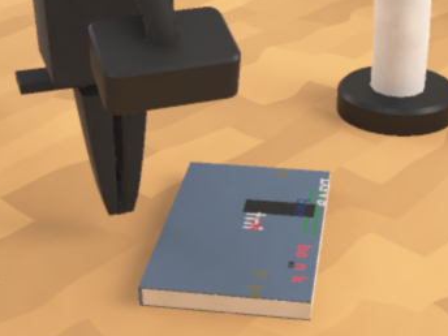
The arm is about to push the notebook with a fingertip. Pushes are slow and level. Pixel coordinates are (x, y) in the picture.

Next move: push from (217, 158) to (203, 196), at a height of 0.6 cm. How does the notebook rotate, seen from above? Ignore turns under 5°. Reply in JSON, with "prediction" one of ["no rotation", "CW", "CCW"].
{"prediction": "CCW"}
